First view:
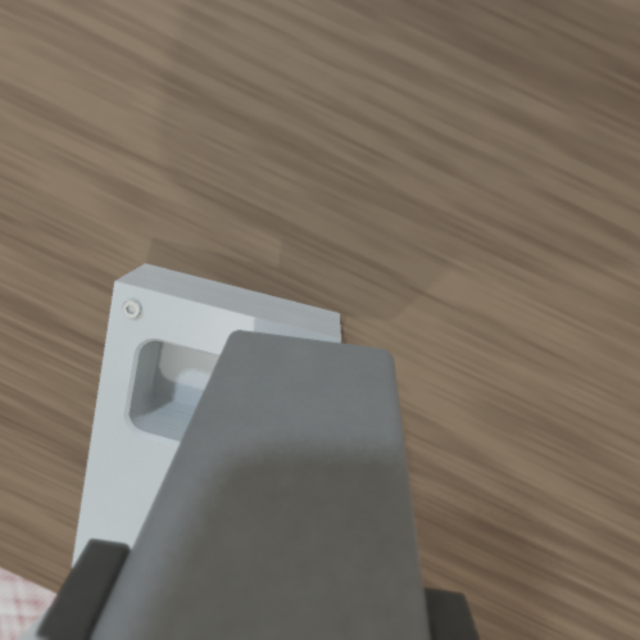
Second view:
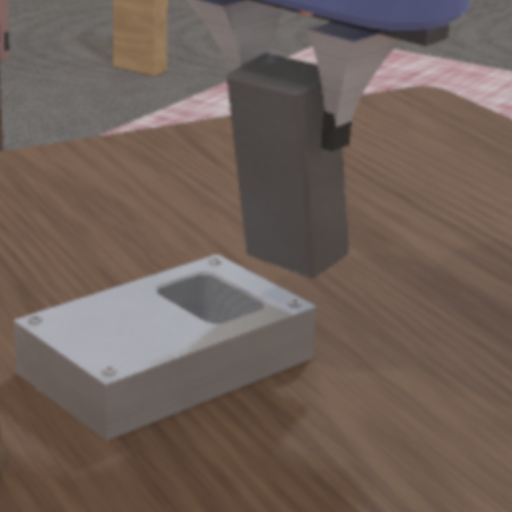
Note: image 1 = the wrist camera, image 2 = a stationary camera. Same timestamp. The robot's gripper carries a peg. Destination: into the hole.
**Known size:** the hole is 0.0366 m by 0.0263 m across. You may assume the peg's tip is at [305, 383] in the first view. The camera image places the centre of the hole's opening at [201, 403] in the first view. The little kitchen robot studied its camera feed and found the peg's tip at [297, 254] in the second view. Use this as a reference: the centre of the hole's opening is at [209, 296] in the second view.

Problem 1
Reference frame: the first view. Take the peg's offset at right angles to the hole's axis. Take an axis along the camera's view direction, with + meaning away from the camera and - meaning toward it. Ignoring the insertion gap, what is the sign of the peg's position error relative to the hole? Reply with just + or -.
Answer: -
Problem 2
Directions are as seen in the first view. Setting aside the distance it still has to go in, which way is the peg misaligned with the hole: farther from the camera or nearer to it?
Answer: Nearer
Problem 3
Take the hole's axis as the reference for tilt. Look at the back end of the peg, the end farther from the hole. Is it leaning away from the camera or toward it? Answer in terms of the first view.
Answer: Away
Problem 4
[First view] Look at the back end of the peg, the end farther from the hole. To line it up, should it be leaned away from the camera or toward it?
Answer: Toward it
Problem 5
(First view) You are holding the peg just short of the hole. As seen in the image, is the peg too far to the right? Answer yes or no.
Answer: Yes
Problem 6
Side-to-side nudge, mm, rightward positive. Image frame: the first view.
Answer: -20.7 mm
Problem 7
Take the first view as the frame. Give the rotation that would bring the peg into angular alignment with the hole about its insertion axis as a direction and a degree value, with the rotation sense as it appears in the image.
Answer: clockwise 8 deg
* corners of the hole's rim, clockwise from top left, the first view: [140, 337], [283, 375], [260, 466], [125, 428]
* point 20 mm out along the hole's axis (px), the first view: [179, 446]
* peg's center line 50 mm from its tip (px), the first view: [267, 630]
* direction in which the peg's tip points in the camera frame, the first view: [0.16, -0.41, 0.90]
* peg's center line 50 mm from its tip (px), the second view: [286, 128]
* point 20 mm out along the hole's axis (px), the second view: [211, 246]
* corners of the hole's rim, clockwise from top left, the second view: [151, 288], [206, 270], [269, 304], [213, 325]
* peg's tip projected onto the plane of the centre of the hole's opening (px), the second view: [295, 302]
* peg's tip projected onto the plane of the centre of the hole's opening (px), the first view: [309, 348]
